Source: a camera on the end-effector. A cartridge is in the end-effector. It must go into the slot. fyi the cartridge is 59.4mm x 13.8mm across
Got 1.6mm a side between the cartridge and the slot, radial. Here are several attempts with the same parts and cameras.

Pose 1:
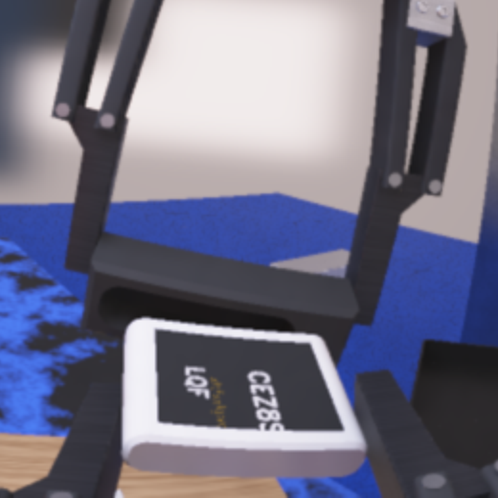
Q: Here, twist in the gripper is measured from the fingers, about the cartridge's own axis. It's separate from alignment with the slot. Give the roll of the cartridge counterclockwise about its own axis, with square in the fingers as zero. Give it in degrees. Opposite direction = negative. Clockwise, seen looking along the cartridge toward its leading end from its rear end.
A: -15
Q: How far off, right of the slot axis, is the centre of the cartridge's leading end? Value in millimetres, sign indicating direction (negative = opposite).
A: 9
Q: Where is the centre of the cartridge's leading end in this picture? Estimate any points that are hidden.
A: (227, 344)
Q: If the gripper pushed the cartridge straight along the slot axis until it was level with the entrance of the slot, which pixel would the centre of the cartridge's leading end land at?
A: (227, 318)

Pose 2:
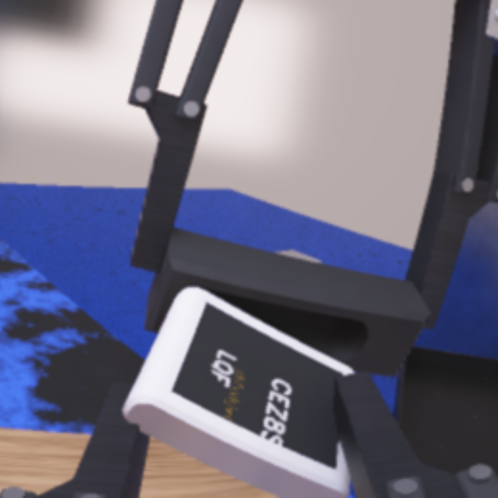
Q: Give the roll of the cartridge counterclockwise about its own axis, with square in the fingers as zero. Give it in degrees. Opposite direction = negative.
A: -32
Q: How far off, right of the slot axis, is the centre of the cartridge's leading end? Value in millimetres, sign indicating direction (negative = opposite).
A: -3
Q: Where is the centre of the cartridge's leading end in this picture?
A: (266, 342)
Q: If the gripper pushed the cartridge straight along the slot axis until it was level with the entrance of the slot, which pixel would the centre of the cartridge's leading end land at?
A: (263, 330)

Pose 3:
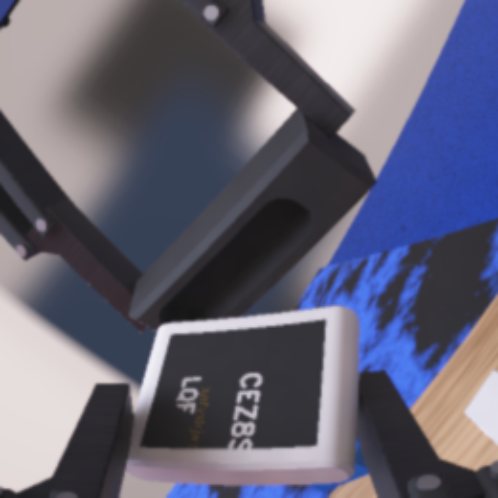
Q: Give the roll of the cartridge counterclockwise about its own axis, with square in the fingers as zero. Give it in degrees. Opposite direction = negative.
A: 20
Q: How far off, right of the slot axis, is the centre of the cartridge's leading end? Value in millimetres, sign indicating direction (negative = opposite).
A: 7
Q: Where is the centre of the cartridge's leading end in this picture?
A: (255, 327)
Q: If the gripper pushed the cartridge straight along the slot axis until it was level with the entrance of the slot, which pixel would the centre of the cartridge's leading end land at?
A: (254, 291)

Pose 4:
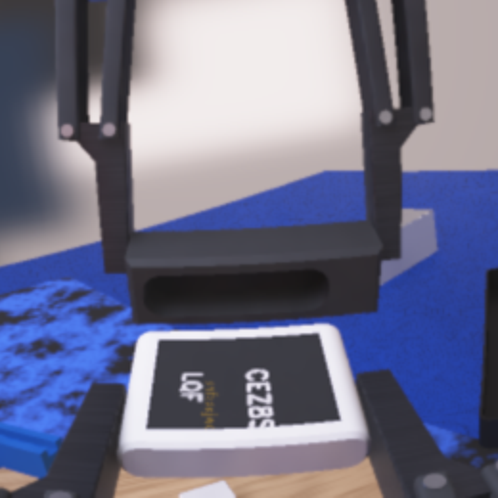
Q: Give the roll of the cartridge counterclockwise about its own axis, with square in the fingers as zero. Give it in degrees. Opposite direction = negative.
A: 0
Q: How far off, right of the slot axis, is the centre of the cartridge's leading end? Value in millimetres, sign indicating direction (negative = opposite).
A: 0
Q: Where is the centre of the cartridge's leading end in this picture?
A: (238, 345)
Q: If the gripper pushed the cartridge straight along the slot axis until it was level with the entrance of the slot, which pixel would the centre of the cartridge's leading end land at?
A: (236, 294)

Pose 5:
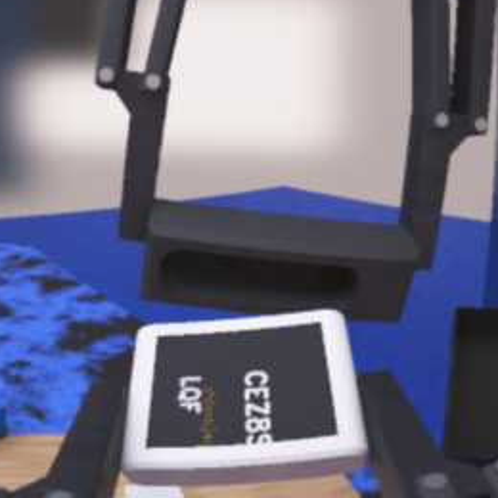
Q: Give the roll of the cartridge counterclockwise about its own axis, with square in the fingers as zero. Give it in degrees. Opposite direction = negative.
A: 5
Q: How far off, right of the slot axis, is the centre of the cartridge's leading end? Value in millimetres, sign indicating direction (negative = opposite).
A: -7
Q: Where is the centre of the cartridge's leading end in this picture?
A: (240, 331)
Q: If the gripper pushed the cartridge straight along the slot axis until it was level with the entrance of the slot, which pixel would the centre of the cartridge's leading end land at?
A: (238, 300)

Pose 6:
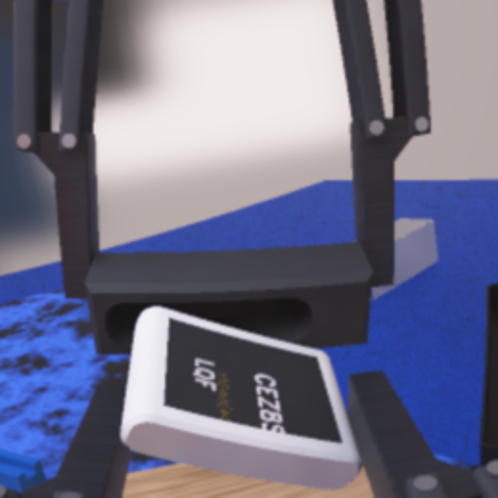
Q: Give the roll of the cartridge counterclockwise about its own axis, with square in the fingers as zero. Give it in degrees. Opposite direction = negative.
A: -24
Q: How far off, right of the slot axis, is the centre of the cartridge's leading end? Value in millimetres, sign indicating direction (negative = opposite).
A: 8
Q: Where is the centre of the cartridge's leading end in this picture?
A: (235, 346)
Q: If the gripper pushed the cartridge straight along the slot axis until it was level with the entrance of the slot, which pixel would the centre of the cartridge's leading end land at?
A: (234, 334)

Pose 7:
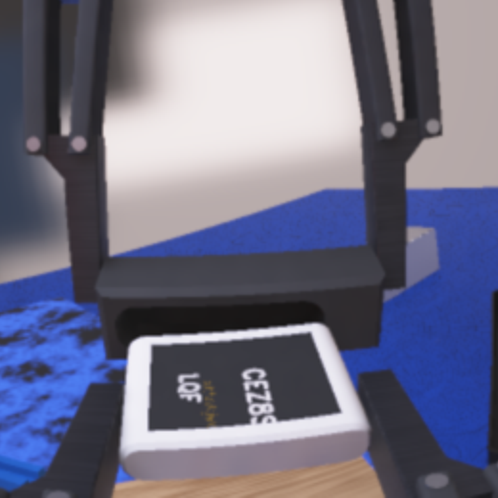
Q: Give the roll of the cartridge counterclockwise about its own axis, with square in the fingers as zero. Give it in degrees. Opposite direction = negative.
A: 0
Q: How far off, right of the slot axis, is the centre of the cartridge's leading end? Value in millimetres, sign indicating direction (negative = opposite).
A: 3
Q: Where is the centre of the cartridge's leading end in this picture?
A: (230, 348)
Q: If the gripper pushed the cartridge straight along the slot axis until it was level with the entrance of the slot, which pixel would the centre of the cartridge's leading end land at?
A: (230, 340)

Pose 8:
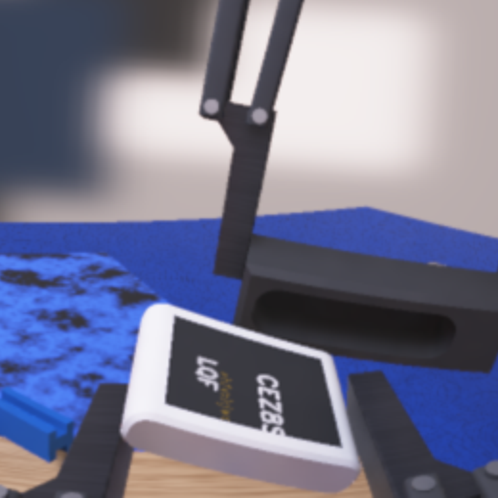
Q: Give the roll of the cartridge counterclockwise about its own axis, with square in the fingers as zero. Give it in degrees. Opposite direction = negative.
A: -25
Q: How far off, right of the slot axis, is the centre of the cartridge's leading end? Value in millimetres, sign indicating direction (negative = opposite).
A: -34
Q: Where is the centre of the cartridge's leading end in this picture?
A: (239, 345)
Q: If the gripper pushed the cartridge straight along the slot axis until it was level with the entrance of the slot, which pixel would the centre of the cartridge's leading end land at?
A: (242, 333)
